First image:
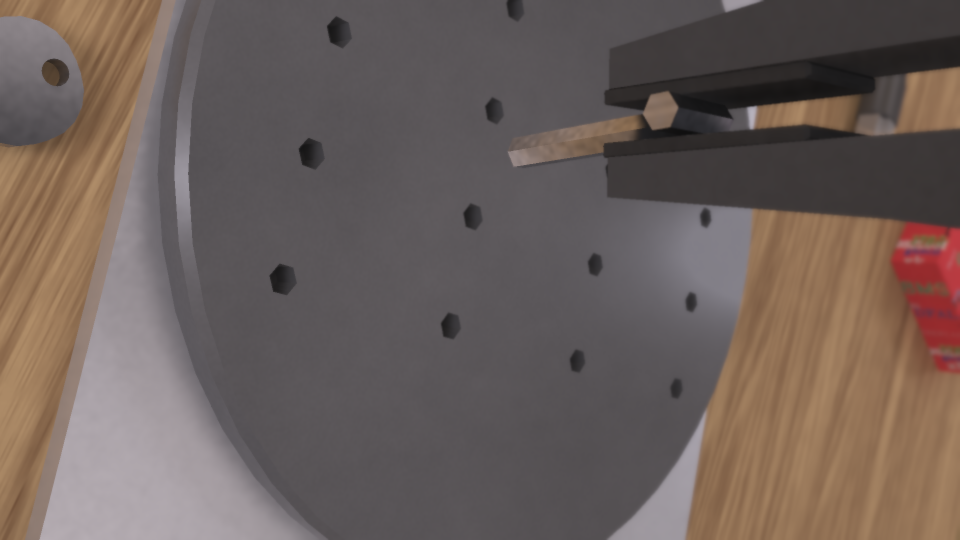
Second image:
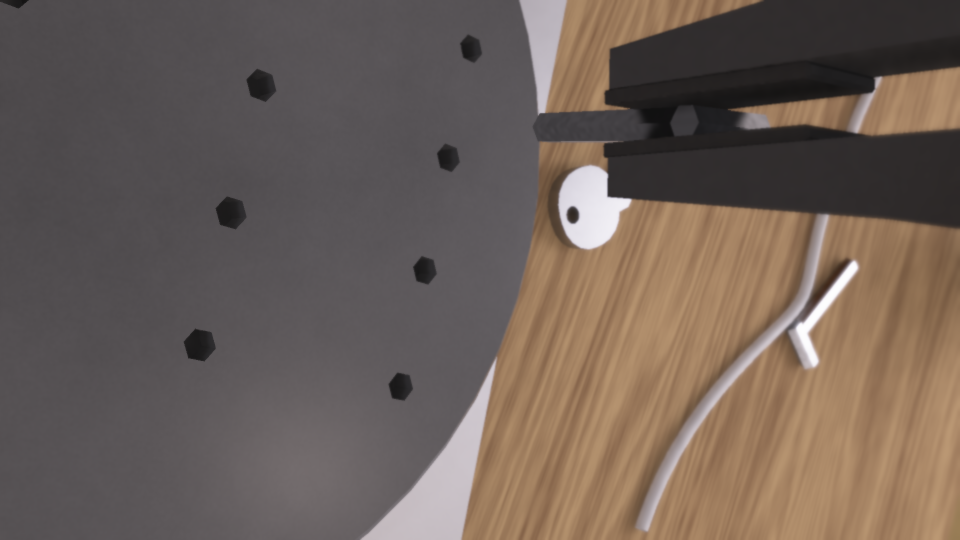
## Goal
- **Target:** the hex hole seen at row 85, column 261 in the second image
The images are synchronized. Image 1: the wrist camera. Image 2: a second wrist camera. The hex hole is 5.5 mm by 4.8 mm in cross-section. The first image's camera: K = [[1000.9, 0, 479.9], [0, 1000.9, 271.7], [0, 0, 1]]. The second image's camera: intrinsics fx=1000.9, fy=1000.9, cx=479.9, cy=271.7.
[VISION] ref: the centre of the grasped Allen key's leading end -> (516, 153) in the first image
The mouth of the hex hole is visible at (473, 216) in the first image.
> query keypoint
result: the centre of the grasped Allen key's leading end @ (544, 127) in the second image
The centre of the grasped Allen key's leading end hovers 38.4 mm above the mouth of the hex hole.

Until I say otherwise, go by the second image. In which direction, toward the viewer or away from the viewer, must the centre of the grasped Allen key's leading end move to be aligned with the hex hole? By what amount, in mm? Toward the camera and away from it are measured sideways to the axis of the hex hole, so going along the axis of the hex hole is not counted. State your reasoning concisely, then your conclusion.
The second image: leading end at (544, 127), hex hole at (261, 85)
The first image: leading end at (516, 153), hex hole at (473, 216)
Let g be the gap along the axis, d the offset away from the second image's camera, and s the offset downward in the second image
s ≈ 15.9 mm
In the second image it looks 38.0 mm out along the axis: 0.45 g + 0.89 d - 0.09 s = 38.0
In the first image it looks 6.5 mm out along the axis: 0.69 g - 0.7 d - 0.17 s = 6.5
Solving: g = 38.5 mm, d = 24.8 mm
=> 24.8 mm toward
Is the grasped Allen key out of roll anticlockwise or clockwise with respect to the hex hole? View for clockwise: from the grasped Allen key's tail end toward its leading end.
Anticlockwise
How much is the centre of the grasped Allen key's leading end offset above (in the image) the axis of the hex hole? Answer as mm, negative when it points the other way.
-15.9
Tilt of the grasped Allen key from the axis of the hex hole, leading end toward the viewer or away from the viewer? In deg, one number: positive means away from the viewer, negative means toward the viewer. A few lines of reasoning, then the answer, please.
If it were straight, the grasped Allen key would be seen about 42° from end-on
It's seen about 38° from end-on
Its tail end leans 42 - 38 = 4° toward the viewer, so its leading end points away from the viewer
=> +4
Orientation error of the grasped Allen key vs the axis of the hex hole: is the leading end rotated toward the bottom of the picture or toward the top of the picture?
Up
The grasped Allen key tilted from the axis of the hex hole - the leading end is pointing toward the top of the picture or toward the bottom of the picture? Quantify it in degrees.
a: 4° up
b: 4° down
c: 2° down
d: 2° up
a
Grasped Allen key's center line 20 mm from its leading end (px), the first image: (630, 133)
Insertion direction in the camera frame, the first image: [-0.70, -0.04, 0.71]
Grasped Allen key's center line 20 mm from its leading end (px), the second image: (634, 125)
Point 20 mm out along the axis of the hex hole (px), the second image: (320, 67)
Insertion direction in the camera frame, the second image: [-0.61, -0.01, 0.79]
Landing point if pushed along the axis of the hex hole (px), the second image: (404, 149)
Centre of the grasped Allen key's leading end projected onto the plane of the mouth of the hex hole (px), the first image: (358, 163)
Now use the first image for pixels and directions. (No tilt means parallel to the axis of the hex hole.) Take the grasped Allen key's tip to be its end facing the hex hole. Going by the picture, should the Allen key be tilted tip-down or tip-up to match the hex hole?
tip-up
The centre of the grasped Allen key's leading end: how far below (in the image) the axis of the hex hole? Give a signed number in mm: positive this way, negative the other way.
-10.5
